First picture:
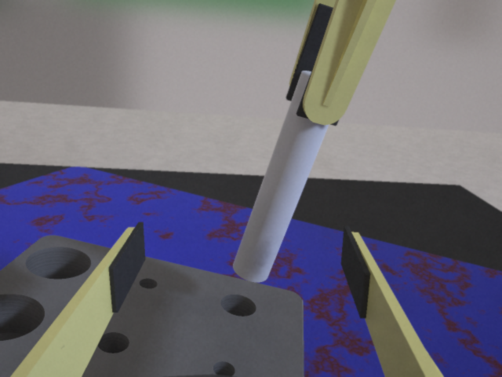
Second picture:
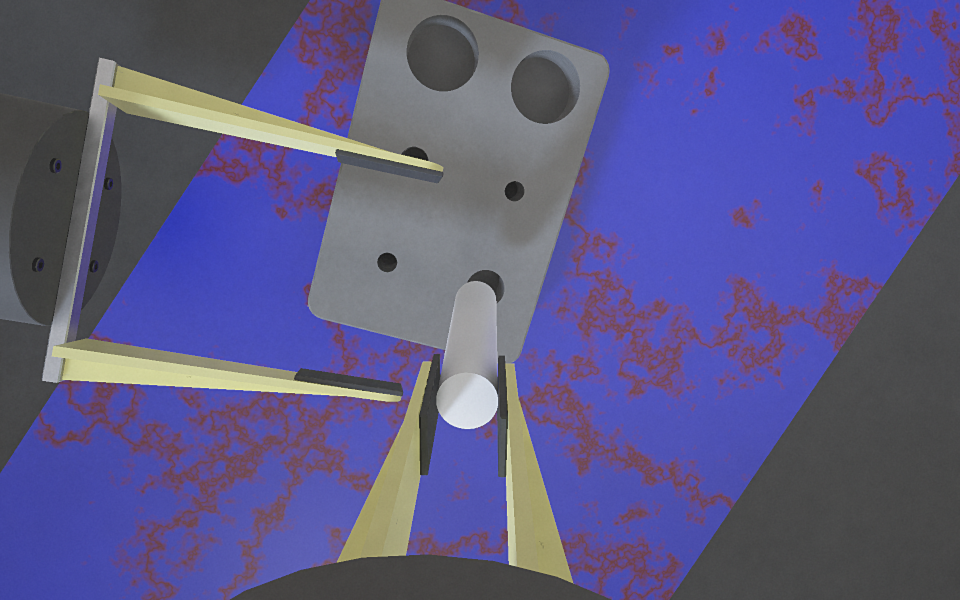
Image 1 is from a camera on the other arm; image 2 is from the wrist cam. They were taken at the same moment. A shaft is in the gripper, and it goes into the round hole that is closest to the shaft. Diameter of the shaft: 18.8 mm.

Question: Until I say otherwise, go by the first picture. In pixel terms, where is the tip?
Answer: [250, 269]
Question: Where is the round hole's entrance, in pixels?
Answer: [238, 305]
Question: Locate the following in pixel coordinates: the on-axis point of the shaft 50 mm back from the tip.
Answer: [282, 185]
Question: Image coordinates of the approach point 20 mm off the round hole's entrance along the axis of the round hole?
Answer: [245, 273]
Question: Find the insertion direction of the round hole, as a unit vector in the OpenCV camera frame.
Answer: [-0.20, 0.92, 0.33]
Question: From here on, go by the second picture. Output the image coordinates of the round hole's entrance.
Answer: [485, 289]
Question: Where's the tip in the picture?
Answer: [475, 300]
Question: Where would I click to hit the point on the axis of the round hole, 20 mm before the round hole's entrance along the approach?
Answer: [489, 297]
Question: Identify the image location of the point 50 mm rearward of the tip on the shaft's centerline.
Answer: [472, 339]
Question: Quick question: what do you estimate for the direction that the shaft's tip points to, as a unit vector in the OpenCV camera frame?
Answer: [0.02, -0.30, 0.95]
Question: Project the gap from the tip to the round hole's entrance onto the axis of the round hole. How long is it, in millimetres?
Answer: 26.4 mm
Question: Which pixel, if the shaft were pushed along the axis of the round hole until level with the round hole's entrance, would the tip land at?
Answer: [471, 289]
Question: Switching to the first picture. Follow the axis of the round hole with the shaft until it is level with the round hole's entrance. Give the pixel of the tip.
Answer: [240, 313]
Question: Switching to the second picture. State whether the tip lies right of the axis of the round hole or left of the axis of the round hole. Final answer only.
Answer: Left
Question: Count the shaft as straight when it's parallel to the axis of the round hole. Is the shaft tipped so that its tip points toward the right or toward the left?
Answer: Its tip points toward the right.
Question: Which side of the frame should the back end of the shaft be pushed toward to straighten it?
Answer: Right
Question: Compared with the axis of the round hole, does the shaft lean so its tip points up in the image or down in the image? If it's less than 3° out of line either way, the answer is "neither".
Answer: Up
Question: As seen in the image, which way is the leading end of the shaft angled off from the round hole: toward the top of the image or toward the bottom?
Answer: top
